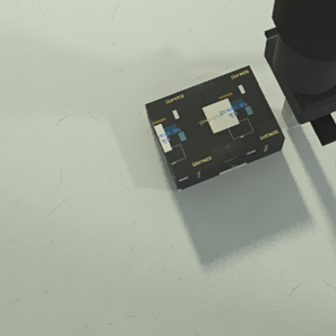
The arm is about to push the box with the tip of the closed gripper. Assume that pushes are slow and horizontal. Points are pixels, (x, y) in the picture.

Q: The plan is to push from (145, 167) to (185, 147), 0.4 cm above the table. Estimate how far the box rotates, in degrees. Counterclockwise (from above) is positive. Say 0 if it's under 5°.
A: 0
